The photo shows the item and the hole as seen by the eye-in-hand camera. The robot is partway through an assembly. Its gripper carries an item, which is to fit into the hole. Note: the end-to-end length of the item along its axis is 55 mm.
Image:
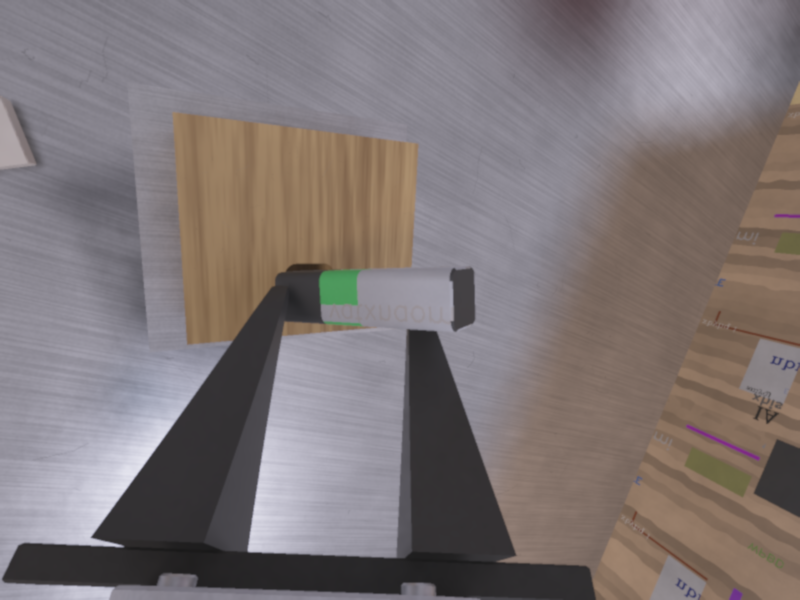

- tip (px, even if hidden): (293, 295)
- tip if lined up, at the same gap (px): (319, 294)
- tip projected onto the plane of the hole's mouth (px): (285, 288)
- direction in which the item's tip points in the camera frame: [-0.85, -0.02, 0.52]
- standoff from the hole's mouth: 11.1 mm
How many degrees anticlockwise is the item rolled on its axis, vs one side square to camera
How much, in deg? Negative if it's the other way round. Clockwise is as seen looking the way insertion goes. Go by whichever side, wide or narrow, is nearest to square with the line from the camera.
6
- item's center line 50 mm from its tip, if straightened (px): (351, 347)
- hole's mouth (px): (309, 287)
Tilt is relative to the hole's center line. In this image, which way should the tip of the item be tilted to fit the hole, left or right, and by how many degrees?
Right, 32 degrees
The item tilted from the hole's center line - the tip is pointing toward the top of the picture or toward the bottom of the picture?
down
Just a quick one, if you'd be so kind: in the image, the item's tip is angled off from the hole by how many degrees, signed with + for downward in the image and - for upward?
+6°
